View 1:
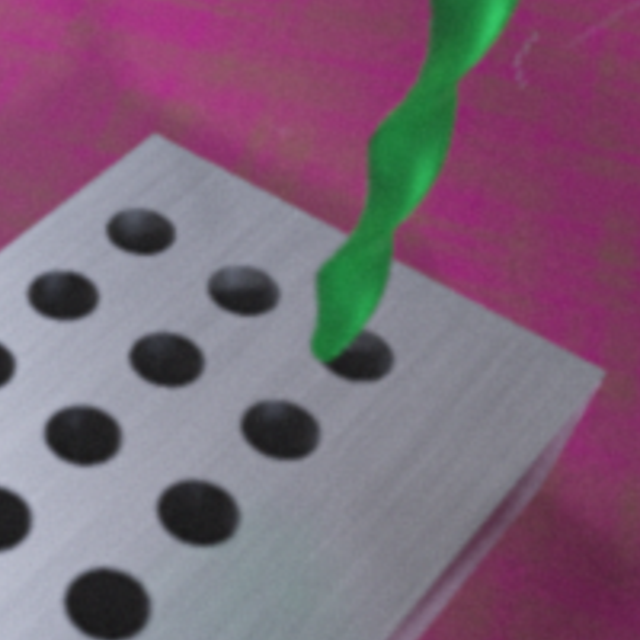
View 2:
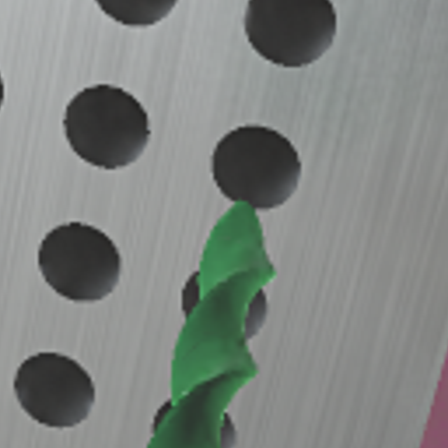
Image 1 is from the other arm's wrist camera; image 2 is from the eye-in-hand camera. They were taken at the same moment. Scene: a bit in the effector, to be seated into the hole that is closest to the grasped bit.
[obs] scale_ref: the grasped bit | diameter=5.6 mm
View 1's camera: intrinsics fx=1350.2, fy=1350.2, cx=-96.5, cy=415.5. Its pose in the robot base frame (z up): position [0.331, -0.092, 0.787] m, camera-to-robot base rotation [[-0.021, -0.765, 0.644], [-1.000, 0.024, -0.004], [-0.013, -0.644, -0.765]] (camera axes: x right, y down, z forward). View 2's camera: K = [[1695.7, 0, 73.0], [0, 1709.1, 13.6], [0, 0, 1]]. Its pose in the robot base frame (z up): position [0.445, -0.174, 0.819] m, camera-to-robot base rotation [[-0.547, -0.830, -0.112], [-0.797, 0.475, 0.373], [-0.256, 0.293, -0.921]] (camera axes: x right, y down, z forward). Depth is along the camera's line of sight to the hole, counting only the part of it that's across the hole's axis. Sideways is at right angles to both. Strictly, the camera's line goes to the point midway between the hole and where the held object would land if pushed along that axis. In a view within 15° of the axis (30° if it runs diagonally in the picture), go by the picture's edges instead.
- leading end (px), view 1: (326, 338)
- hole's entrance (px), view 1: (280, 429)
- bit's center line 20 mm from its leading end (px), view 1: (402, 160)
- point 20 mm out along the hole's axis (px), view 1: (329, 274)
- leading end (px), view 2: (246, 234)
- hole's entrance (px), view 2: (256, 168)
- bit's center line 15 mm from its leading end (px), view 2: (223, 328)
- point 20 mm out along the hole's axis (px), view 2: (212, 272)
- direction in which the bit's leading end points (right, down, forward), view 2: [0.20, -0.30, 0.93]
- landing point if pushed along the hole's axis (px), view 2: (271, 169)
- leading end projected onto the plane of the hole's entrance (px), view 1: (294, 435)
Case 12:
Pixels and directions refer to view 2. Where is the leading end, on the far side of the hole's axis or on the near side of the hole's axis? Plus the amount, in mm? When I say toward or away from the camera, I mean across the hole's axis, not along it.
near side, 0.5 mm
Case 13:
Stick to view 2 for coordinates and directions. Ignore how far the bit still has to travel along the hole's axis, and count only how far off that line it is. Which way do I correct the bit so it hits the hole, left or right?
left
